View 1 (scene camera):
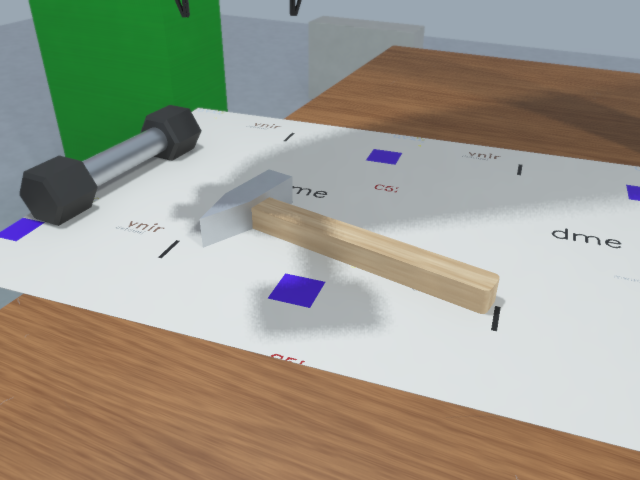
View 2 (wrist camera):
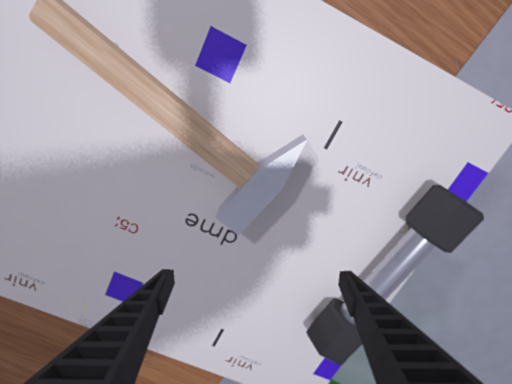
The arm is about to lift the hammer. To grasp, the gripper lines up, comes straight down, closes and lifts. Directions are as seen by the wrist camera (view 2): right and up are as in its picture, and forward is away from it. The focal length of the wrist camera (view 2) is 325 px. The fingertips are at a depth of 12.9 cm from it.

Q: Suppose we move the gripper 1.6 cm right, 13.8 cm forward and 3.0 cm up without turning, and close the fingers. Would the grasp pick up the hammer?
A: No.
